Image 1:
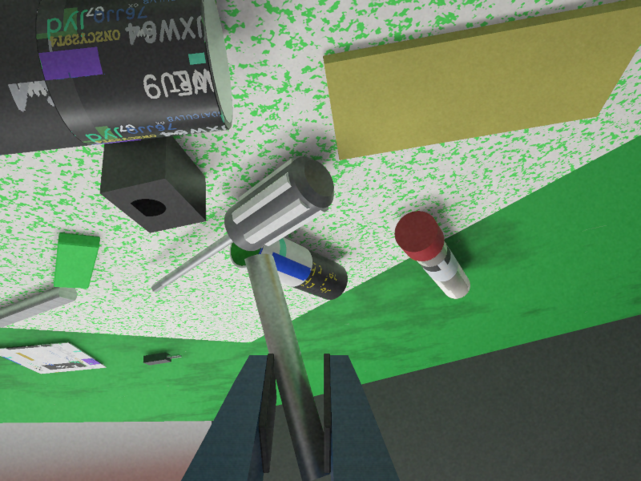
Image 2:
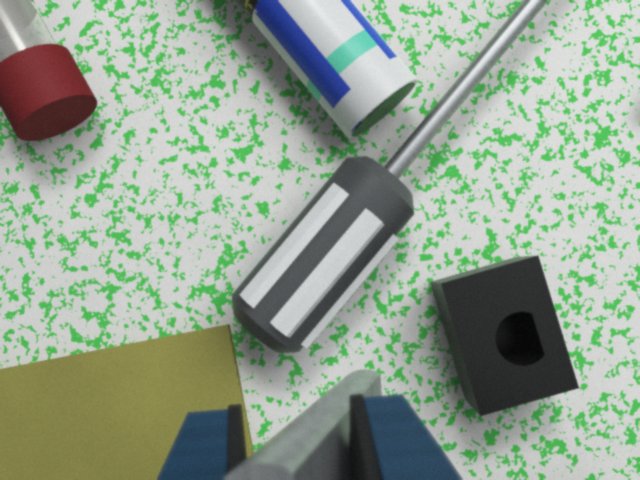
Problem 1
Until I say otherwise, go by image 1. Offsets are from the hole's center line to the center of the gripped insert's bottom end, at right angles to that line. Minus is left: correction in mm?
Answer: -33.5 mm
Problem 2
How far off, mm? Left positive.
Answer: -33.5 mm
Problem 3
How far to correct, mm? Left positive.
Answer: 33.5 mm
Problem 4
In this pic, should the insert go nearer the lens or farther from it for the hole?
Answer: Farther
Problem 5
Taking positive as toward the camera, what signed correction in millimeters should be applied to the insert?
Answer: -13.4 mm
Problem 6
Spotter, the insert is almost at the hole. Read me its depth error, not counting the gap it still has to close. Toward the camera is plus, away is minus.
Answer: +13.4 mm
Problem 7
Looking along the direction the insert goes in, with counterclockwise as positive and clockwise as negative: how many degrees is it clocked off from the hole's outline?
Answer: -12.2°
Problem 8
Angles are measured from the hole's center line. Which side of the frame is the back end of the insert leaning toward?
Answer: Right
